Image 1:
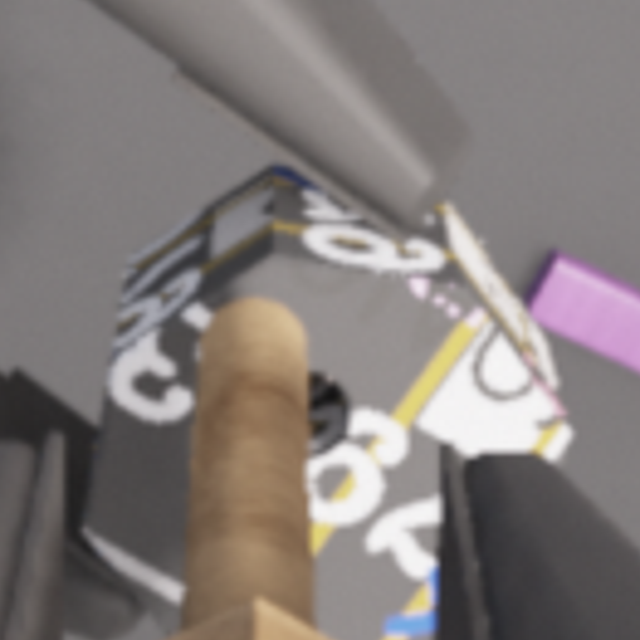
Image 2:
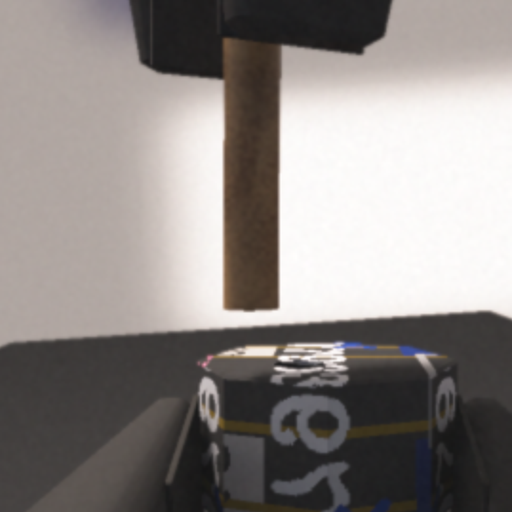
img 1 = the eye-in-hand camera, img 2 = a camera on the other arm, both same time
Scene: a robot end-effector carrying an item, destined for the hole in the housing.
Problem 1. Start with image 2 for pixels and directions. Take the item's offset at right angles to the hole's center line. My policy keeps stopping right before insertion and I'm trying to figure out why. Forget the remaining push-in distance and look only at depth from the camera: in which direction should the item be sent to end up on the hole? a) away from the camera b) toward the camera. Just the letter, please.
a
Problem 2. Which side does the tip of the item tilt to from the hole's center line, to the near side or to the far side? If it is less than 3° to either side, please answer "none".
none
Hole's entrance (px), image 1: [302, 416]
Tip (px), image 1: [253, 347]
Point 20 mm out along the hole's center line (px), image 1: [307, 573]
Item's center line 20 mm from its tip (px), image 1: [250, 506]
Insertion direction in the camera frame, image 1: [-0.01, -0.27, 0.96]
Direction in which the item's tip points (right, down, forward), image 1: [-0.01, -0.27, 0.96]
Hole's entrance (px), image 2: [299, 364]
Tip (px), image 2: [251, 308]
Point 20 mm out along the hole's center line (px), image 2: [300, 203]
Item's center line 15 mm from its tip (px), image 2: [251, 179]
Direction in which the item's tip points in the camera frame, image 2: [0.00, 1.00, -0.02]
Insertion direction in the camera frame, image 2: [0.00, 1.00, -0.02]
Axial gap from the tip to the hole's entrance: 7.6 mm
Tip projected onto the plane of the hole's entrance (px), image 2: [251, 374]
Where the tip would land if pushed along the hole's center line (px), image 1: [254, 298]
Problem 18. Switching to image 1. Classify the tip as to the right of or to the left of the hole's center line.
Left
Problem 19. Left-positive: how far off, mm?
3.1 mm
